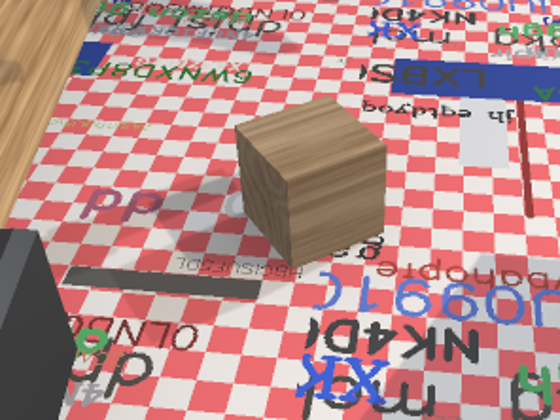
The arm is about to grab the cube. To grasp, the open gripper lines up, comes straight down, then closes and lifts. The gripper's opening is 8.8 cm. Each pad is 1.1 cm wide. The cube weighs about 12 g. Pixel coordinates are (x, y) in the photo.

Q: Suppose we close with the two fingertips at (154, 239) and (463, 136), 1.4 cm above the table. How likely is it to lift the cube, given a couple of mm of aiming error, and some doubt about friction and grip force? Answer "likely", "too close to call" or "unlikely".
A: likely
